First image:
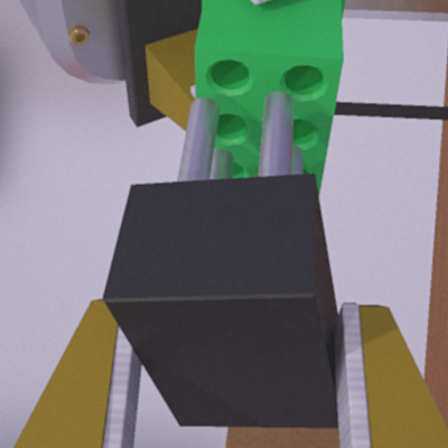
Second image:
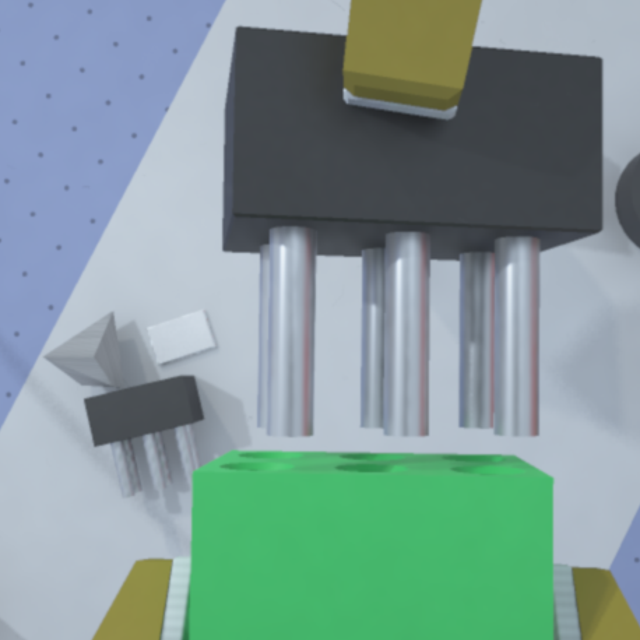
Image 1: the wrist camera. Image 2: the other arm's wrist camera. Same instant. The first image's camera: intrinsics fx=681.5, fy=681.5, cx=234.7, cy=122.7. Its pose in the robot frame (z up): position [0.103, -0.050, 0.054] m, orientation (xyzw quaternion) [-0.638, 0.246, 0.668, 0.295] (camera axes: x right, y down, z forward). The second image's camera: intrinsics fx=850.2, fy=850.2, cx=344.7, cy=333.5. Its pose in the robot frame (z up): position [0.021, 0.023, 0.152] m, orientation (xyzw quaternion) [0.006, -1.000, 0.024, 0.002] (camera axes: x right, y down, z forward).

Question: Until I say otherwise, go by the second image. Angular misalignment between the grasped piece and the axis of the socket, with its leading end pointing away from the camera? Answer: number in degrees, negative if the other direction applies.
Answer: 0

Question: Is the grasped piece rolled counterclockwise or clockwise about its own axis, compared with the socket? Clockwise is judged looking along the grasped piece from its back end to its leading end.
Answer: Counterclockwise

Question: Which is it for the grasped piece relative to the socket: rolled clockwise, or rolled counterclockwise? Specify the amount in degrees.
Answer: 12° counterclockwise

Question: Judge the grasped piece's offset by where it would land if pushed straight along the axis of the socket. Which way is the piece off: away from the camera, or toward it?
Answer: toward

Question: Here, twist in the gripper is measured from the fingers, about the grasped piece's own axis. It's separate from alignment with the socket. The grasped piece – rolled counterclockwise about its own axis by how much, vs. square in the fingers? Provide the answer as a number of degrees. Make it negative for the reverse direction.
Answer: 11

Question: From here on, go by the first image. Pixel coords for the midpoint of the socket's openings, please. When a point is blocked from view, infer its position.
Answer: [262, 132]

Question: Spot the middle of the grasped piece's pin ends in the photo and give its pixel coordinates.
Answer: [254, 155]

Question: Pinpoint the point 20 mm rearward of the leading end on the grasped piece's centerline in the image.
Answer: [245, 253]

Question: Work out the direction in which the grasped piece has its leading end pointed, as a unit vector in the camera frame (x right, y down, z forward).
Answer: [0.09, -0.71, 0.70]

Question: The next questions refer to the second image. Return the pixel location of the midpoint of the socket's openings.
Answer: [371, 462]

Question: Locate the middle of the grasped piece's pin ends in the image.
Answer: [392, 430]

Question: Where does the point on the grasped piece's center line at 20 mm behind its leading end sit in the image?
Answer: [394, 250]

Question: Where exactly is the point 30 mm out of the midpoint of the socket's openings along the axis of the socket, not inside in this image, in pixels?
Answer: [375, 194]

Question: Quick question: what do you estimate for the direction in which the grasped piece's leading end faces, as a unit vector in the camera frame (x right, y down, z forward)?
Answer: [-0.01, 1.00, -0.04]

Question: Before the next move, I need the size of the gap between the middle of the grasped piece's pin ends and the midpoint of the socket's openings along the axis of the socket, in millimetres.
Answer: 3.6

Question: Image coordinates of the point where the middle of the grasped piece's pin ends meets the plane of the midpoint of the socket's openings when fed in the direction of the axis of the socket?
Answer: [391, 463]

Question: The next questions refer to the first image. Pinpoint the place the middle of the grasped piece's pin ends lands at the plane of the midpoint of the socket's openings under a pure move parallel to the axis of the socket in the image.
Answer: [255, 140]

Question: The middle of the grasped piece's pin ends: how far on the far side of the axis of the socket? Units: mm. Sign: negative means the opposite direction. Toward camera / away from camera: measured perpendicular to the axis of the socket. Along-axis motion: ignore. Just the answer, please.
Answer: 2.2

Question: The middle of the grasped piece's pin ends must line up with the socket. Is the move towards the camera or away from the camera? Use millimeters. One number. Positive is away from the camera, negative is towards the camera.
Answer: -2.2
